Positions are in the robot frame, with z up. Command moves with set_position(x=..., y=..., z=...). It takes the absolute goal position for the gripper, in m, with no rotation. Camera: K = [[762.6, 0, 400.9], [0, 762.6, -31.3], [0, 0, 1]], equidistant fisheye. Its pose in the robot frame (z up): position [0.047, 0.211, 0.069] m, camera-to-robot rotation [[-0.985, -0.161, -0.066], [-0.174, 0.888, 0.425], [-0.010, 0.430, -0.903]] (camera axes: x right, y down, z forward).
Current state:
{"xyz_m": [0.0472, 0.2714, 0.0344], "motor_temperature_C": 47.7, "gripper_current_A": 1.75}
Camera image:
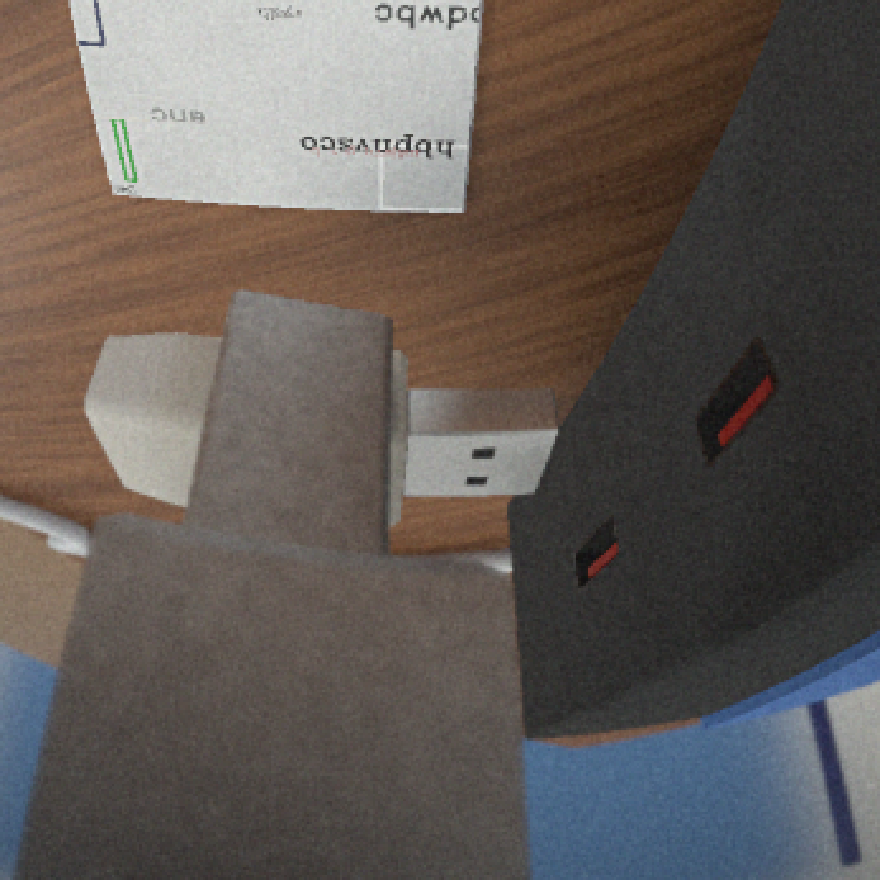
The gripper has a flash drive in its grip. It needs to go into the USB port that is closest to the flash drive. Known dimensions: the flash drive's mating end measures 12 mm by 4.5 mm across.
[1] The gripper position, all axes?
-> [0.0472, 0.2714, 0.0344]

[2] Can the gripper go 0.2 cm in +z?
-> set_position(x=0.0472, y=0.2714, z=0.0364)

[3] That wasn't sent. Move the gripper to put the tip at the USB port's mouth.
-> set_position(x=0.0311, y=0.2662, z=0.0339)
